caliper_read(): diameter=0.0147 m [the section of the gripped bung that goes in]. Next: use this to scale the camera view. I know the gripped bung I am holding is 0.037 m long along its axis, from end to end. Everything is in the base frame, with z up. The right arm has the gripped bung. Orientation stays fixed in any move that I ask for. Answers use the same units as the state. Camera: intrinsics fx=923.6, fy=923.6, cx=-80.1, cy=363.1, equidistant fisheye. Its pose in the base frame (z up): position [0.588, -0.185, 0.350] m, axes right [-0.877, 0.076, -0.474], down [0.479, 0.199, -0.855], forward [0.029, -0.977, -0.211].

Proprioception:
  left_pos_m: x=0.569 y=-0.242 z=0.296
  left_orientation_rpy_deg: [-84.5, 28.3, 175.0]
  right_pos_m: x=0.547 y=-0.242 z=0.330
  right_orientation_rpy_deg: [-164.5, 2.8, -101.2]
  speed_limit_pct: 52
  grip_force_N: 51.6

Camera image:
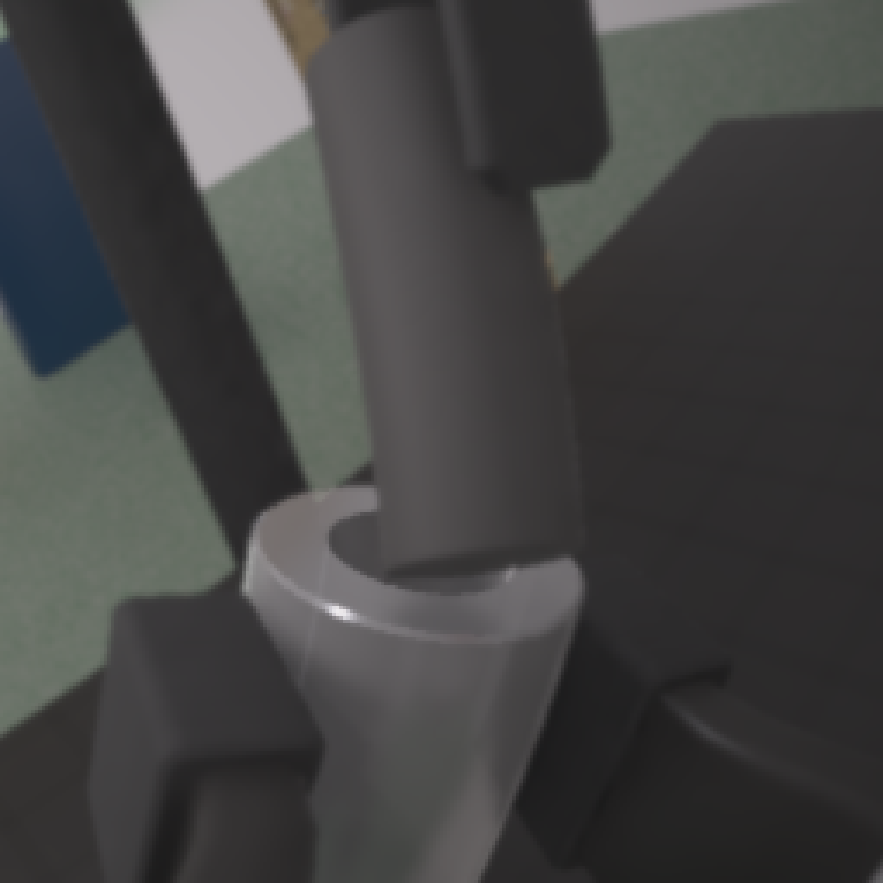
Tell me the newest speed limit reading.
52%

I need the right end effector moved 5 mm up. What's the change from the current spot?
x=0.000 y=0.000 z=0.005
